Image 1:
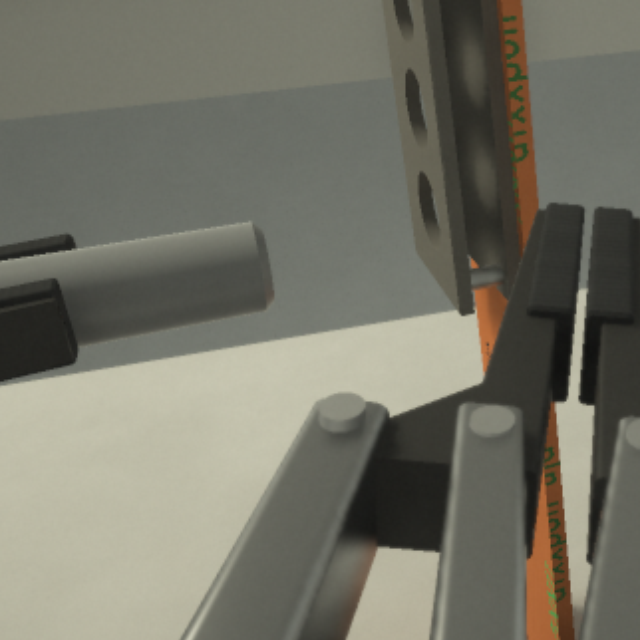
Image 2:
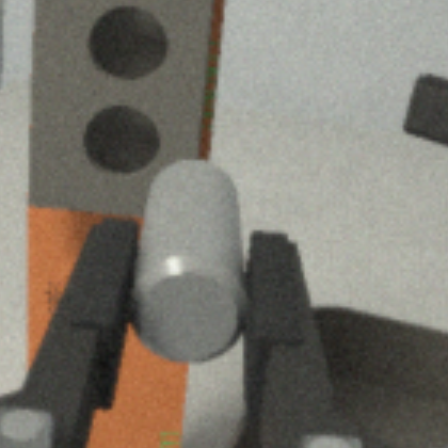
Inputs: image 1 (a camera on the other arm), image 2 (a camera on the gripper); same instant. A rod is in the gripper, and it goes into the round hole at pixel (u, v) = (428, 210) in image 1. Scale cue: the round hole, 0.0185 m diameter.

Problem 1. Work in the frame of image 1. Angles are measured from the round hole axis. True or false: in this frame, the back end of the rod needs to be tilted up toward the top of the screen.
False
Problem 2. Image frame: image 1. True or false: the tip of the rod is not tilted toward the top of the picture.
True
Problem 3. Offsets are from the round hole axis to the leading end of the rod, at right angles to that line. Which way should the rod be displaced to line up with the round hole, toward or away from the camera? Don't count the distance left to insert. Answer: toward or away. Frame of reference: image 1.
away
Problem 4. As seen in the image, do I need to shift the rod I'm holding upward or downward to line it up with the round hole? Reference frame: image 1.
upward
